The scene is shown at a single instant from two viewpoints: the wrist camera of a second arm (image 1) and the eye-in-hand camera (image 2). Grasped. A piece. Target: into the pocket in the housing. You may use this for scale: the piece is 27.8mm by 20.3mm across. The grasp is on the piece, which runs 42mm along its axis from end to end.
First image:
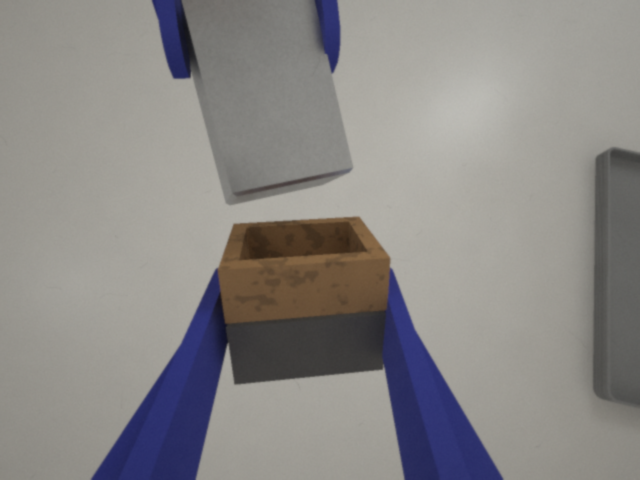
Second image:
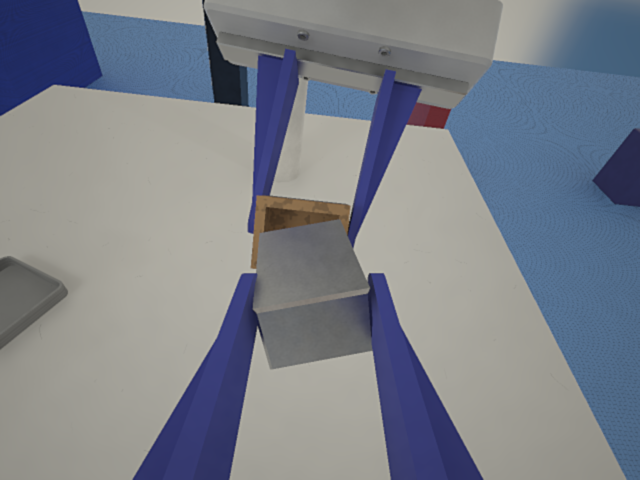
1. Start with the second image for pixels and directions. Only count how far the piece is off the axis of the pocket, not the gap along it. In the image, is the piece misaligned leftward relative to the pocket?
No
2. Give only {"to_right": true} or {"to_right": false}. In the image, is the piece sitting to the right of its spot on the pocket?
{"to_right": true}
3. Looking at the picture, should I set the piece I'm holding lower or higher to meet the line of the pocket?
higher
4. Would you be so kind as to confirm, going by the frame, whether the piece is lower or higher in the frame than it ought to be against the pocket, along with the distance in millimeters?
Lower, 3.1 mm
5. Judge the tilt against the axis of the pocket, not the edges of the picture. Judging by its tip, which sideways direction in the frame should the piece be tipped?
Right
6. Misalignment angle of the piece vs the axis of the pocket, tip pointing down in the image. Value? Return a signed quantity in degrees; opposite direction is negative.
-19
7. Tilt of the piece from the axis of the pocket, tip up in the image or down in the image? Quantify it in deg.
Up, 19°
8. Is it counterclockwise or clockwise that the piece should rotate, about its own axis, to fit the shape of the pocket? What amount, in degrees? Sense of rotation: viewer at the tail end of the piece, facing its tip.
Clockwise, 15°
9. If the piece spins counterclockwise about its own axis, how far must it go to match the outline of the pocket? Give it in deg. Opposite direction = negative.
-15
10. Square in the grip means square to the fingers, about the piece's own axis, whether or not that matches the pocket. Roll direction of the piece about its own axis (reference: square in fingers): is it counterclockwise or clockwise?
Counterclockwise
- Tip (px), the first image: [286, 190]
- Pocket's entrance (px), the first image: [301, 238]
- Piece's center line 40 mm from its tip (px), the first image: [244, 23]
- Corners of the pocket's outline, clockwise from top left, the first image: [246, 227], [348, 221], [368, 251], [238, 260]
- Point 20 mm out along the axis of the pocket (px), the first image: [297, 156]
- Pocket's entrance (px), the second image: [299, 237]
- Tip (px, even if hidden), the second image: [304, 250]
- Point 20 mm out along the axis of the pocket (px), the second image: [294, 245]
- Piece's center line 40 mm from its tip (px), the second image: [317, 328]
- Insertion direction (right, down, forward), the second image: [0.05, -0.12, 0.99]
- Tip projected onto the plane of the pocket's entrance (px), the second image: [306, 245]
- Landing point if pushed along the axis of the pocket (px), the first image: [288, 235]
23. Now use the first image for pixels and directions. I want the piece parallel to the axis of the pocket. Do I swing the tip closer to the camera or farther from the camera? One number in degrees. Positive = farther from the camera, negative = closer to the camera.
18
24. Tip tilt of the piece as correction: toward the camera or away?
As correction, the tip should be tilted 18° away from the camera.
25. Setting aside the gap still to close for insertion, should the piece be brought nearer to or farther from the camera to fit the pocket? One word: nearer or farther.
nearer
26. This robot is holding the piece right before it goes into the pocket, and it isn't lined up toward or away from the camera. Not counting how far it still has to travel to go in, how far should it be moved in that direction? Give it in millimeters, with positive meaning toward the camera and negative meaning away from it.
+2.6 mm
